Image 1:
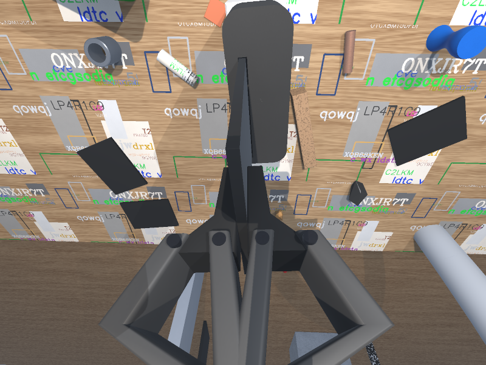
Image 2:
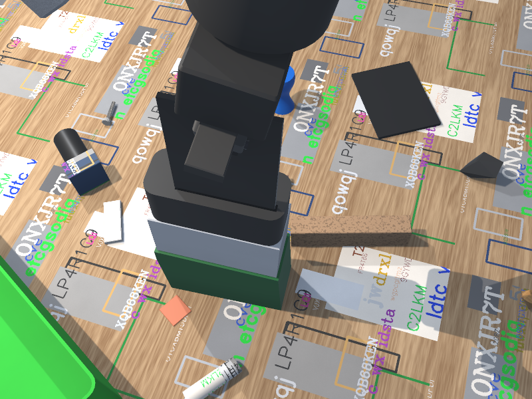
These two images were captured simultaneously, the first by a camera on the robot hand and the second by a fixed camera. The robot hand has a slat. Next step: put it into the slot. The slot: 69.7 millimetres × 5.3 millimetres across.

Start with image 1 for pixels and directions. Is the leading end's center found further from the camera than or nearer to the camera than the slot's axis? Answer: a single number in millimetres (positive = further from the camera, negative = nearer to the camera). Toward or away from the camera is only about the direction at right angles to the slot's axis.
-0.7
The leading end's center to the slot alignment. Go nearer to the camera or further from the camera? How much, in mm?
Further, 0.7 mm
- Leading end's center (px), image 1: (246,115)
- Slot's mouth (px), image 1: (246,115)
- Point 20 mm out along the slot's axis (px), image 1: (246,129)
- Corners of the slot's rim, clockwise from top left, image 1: (237,57), (246,56), (253,157), (246,158)
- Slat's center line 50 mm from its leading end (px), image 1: (244,159)
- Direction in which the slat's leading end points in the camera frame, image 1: [0.03, -0.66, 0.75]
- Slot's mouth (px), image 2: (226,197)
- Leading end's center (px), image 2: (225,195)
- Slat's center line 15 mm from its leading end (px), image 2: (224,184)
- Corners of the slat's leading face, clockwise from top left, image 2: (176,182), (275,204), (274,209), (174,187)
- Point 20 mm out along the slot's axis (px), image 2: (225,181)
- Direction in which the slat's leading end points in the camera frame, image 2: [-0.03, 0.49, 0.87]
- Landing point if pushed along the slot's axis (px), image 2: (225,196)
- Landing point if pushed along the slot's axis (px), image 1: (246,114)
